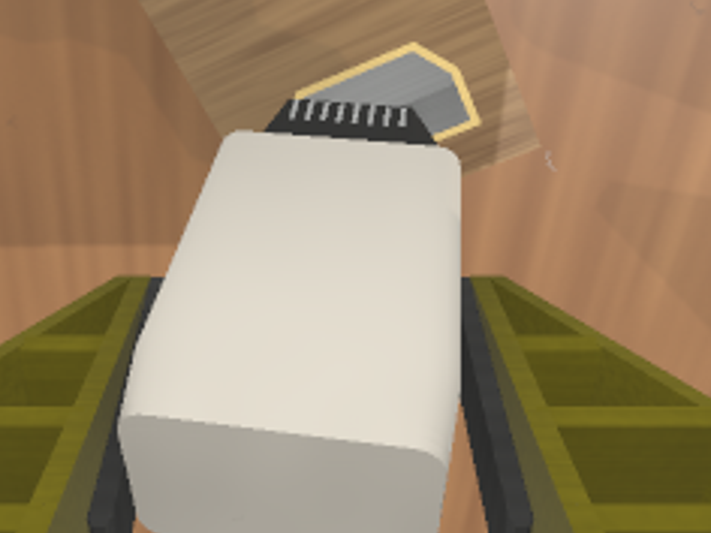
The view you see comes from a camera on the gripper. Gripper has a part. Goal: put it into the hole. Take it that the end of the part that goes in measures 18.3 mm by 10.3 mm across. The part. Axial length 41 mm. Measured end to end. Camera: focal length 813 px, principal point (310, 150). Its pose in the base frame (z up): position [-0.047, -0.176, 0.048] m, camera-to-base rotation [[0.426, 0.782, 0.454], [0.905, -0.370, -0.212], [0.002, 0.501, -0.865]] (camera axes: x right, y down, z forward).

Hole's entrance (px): (375, 113)
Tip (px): (349, 143)
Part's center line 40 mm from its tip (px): (283, 478)
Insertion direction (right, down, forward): [0.00, -0.50, 0.87]
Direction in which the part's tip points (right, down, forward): [0.15, -0.57, 0.81]
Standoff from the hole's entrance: 4.9 mm
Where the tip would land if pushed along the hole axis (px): (347, 121)
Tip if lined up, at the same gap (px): (379, 135)
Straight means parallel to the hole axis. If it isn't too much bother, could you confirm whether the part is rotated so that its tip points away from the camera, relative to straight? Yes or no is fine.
No
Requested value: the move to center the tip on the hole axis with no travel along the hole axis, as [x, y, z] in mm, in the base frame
[0.5, 3.2, 0.0]
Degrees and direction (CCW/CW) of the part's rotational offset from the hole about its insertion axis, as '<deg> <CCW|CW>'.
25 CW
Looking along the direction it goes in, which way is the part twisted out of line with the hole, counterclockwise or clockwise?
It's twisted 25° clockwise out of line.
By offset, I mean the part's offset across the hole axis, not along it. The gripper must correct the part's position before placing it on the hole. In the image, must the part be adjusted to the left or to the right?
To the right
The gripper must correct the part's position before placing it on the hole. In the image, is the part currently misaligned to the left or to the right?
To the left
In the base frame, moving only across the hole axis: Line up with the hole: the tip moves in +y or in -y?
+y
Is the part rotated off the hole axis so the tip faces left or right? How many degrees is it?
Right, 9°
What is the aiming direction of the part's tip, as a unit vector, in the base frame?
[-0.01, 0.17, -0.98]
